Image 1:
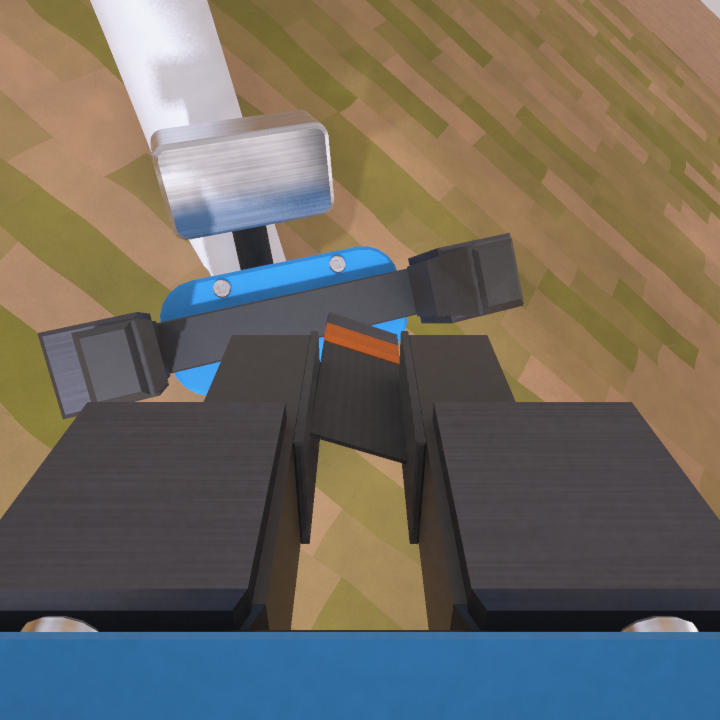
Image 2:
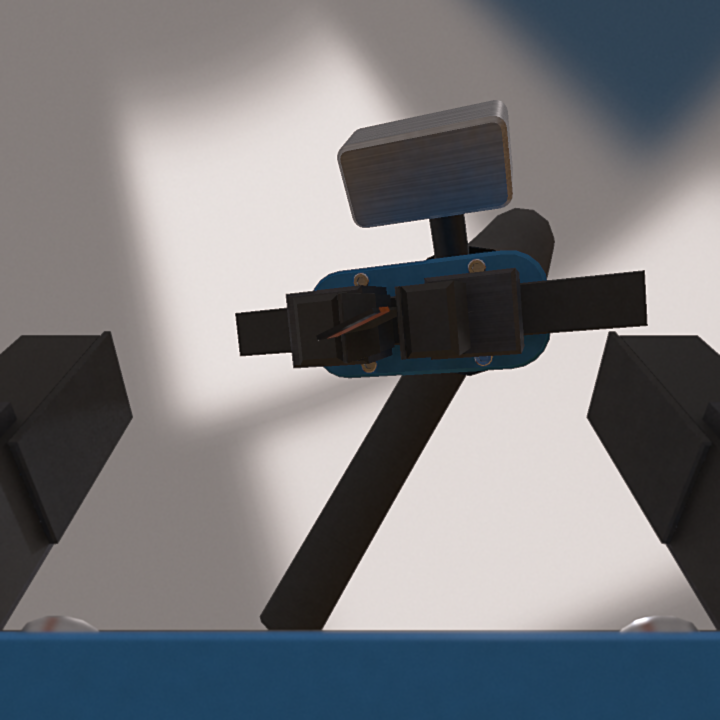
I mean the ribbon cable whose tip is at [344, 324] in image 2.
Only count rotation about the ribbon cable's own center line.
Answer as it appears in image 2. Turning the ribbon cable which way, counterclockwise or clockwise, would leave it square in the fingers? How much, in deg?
Clockwise, 20°
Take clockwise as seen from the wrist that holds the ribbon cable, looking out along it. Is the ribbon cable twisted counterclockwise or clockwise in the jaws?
Clockwise
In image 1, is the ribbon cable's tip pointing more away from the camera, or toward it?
Away
